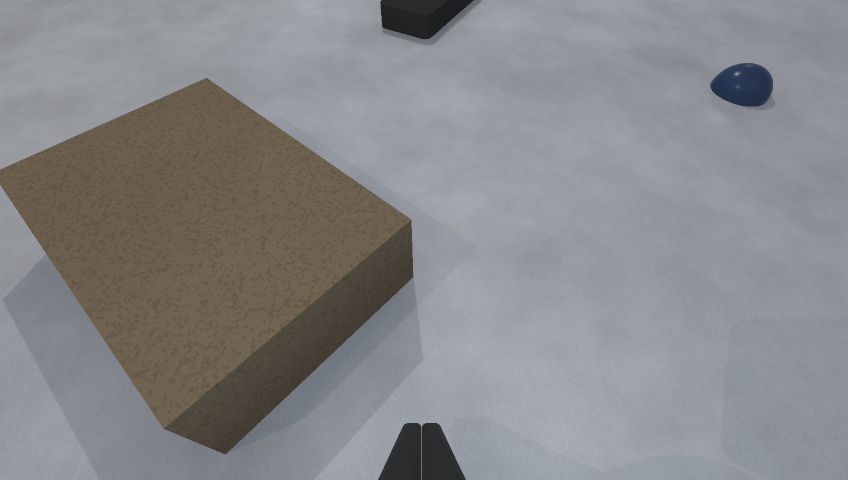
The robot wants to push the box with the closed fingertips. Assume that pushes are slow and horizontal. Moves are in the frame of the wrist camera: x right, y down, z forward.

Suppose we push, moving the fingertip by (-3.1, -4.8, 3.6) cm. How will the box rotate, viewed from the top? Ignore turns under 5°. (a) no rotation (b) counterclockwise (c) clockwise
b

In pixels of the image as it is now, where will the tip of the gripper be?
(340, 257)
